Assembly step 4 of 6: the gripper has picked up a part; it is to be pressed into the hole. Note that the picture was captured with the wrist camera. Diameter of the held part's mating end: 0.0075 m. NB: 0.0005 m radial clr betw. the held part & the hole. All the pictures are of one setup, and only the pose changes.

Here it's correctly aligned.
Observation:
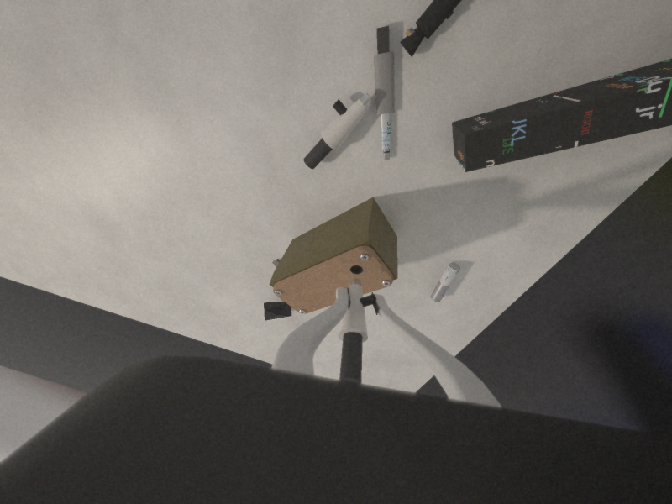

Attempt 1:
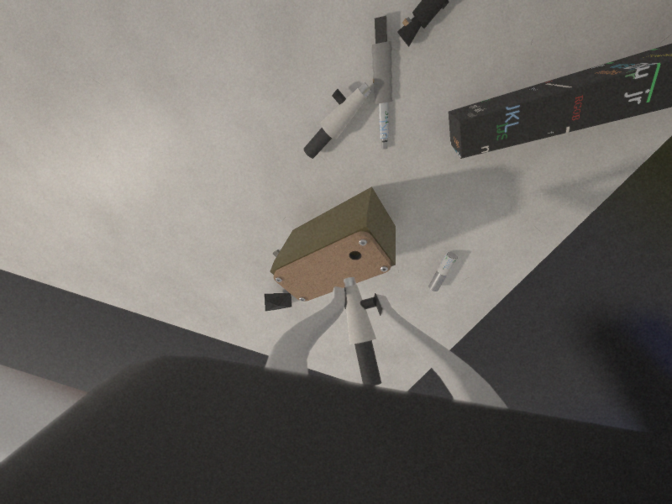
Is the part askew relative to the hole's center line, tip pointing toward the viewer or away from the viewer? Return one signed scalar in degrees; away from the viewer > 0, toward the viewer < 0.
-30

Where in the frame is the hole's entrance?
(355, 255)

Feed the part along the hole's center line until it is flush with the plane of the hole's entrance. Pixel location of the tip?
(351, 254)

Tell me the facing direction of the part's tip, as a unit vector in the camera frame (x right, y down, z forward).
[-0.20, -0.94, 0.29]

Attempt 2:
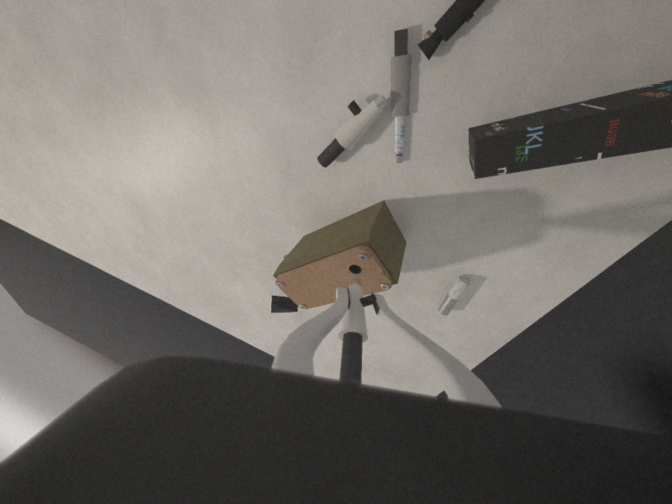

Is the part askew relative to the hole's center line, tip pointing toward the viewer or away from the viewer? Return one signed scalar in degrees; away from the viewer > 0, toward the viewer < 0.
0

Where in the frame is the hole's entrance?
(355, 269)

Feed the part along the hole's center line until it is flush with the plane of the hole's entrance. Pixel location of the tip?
(358, 271)

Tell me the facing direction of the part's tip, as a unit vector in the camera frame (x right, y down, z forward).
[0.10, -0.69, 0.72]

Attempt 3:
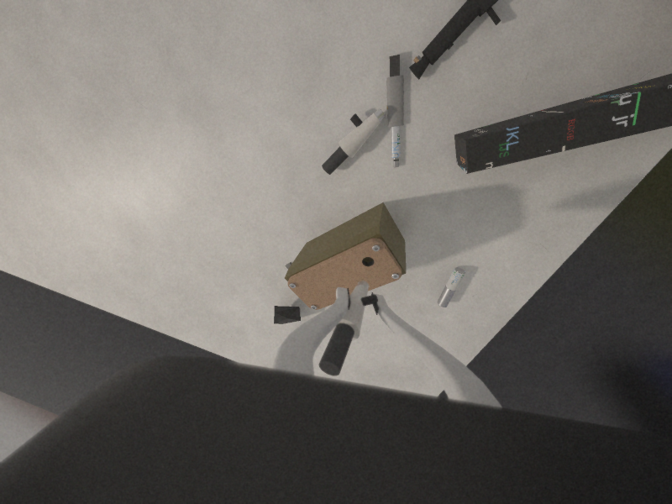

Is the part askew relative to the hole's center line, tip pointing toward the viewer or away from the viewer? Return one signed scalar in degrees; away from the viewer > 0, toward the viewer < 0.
3

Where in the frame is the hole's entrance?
(368, 261)

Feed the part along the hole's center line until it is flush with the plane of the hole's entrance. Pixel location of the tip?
(365, 260)

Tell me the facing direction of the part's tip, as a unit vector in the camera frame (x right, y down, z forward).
[0.34, -0.53, 0.78]

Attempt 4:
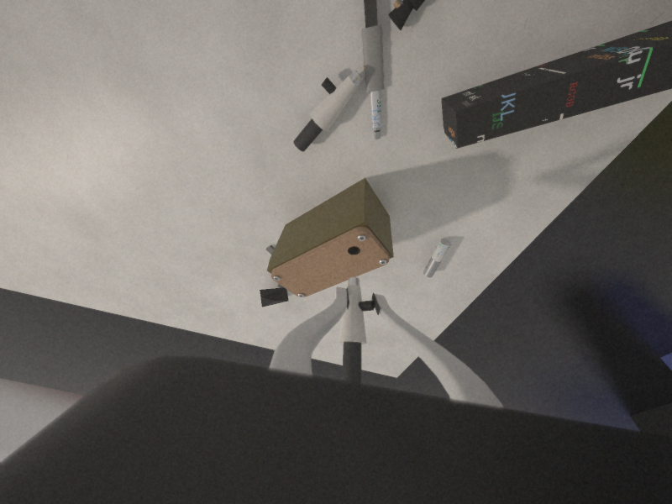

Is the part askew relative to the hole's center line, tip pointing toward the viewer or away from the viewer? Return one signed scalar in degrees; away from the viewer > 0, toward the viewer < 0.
-18

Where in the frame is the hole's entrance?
(354, 250)

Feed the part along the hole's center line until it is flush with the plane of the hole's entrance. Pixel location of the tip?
(353, 253)

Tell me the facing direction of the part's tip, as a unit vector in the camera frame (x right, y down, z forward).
[0.05, -0.91, 0.42]
